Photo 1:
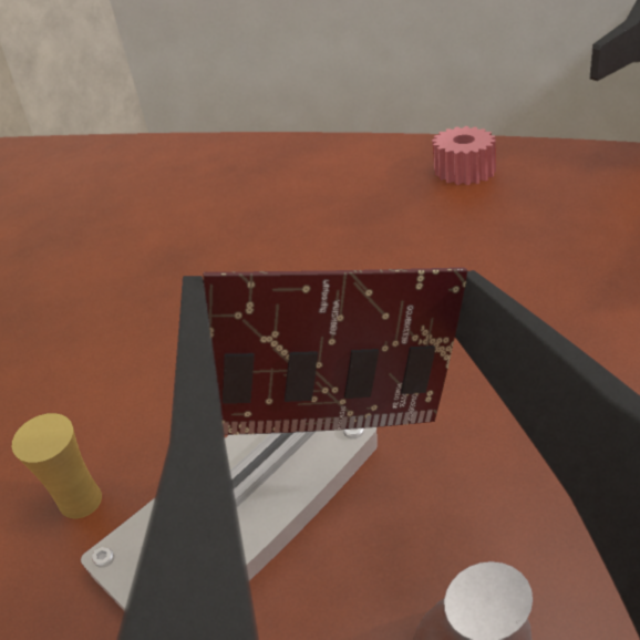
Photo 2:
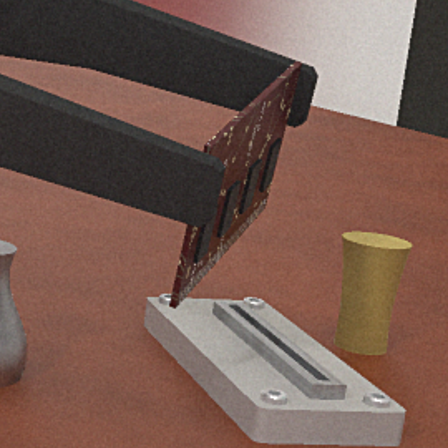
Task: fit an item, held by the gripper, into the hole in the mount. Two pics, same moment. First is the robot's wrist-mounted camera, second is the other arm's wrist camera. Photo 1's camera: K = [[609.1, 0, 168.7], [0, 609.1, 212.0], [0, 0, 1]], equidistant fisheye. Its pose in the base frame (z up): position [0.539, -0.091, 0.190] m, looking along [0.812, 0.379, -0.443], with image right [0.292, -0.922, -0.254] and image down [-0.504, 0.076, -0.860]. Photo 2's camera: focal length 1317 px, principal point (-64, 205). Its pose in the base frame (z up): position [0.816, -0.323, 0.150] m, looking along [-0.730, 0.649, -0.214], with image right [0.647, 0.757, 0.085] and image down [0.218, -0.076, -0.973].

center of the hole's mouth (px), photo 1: (238, 479)
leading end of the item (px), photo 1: (321, 429)
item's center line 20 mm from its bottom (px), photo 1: (332, 358)
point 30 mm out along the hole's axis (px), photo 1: (215, 408)
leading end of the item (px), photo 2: (220, 254)
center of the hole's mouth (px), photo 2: (274, 339)
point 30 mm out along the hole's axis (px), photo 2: (291, 224)
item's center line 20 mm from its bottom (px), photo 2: (237, 181)
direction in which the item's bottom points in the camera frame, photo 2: [-0.09, 0.86, 0.50]
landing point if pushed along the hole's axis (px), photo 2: (206, 352)
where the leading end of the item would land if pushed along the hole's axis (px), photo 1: (329, 487)
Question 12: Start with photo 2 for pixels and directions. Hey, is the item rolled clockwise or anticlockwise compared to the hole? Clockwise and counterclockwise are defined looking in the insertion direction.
clockwise
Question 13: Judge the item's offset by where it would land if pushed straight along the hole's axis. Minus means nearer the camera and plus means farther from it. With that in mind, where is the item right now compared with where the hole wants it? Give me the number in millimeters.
-20.4 mm
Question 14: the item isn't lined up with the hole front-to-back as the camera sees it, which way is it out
forward, toward the camera
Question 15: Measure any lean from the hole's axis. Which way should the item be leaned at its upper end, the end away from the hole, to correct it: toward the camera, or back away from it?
Back away from it
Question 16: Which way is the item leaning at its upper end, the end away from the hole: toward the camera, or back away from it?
Toward the camera
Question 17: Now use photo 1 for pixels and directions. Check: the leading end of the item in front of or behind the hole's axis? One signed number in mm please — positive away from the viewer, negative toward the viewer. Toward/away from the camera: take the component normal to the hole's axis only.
-10.1
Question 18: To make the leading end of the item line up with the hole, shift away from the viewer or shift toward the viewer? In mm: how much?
10.1 mm away
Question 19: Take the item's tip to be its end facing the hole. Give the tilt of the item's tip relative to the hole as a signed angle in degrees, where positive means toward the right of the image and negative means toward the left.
-15°
